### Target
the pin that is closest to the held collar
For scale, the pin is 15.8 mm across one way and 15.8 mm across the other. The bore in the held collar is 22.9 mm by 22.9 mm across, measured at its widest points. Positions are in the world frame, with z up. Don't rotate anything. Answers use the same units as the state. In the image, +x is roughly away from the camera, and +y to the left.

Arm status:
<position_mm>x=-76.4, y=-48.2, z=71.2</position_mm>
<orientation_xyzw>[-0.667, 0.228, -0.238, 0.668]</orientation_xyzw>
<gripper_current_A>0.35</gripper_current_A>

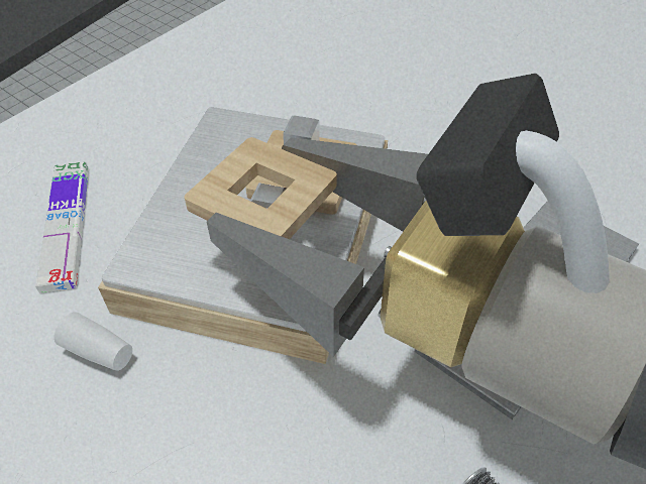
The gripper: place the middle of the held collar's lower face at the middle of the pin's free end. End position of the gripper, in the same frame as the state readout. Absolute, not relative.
x=-73.4, y=-51.0, z=70.5

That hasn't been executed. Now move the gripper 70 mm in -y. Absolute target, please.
x=-76.4, y=-118.2, z=71.2

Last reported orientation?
[-0.667, 0.228, -0.238, 0.668]
